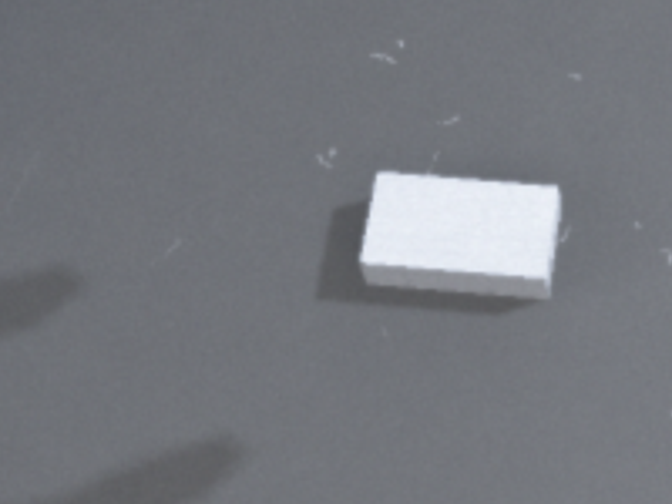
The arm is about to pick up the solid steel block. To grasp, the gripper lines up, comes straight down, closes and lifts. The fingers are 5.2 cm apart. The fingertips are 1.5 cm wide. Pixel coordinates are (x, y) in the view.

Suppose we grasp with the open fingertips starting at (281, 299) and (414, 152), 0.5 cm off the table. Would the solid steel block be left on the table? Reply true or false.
true
